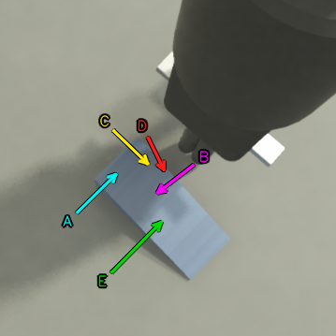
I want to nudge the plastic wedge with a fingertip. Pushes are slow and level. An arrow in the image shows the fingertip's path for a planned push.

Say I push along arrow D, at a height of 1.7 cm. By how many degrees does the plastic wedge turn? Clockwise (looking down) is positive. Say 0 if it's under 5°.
0
